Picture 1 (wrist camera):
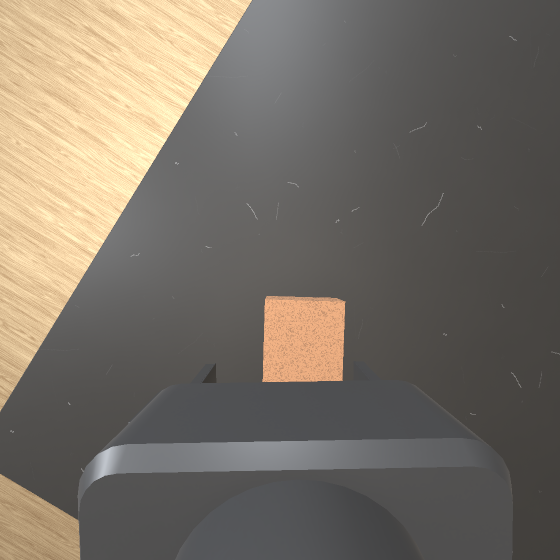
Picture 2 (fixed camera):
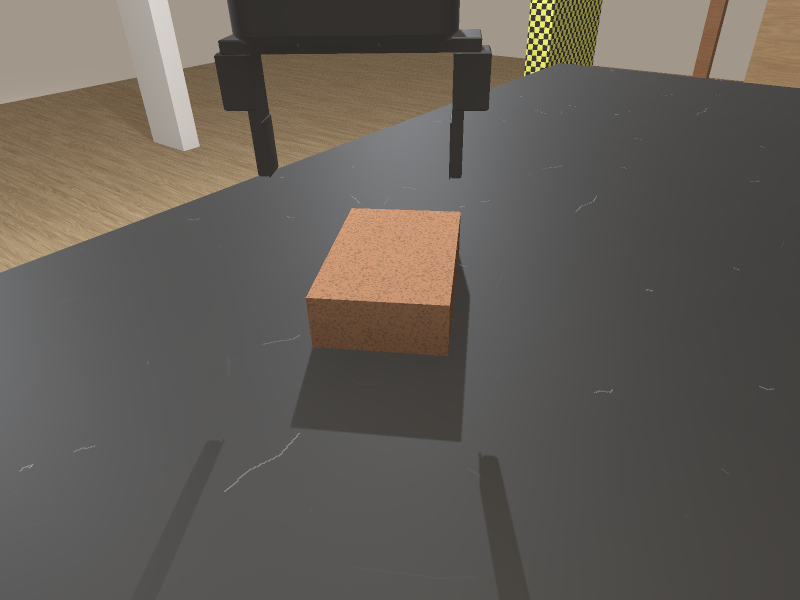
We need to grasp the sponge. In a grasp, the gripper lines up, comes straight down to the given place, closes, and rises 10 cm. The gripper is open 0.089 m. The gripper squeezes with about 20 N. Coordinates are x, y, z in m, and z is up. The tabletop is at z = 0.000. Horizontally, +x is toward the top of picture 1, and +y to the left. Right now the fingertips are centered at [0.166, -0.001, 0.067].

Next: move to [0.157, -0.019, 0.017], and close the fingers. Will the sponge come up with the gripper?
Yes
